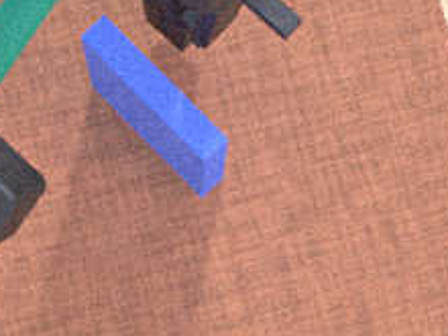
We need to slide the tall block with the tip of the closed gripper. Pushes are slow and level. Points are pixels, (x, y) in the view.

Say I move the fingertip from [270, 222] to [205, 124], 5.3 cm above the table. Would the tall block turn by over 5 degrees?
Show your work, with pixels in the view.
In the view, it goes mostly up.
The center of mass is at [155, 111]. Projected to the push's height, it's at [155, 104].
The push's line passes right of the center of mass.
Pushing up, right of the center of mass, turns it counterclockwise.
Answer: Yes
